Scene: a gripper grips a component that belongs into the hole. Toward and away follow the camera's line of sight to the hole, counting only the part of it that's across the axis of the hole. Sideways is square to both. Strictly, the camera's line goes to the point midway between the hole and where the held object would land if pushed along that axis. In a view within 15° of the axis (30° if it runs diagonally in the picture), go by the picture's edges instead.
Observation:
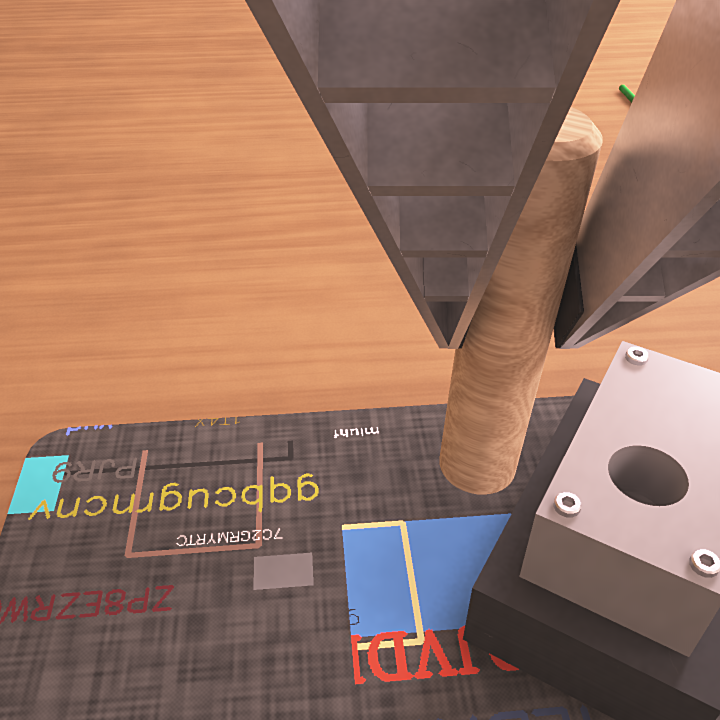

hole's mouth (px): [647, 474]
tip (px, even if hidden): [476, 468]
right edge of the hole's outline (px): [688, 486]
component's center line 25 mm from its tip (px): [491, 396]
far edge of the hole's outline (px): [652, 447]
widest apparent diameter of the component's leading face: 60 px
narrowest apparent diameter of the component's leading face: 46 px
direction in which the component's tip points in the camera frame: [-0.02, 0.72, 0.69]
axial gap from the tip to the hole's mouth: 1.3 mm
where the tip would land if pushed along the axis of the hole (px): [475, 471]
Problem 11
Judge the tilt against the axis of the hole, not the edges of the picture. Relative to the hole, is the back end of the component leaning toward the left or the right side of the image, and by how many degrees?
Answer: Toward the right side, 2 degrees
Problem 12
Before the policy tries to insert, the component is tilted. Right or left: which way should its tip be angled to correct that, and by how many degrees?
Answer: Right, 2 degrees
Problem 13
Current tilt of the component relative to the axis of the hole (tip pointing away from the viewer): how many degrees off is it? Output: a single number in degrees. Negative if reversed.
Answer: 1
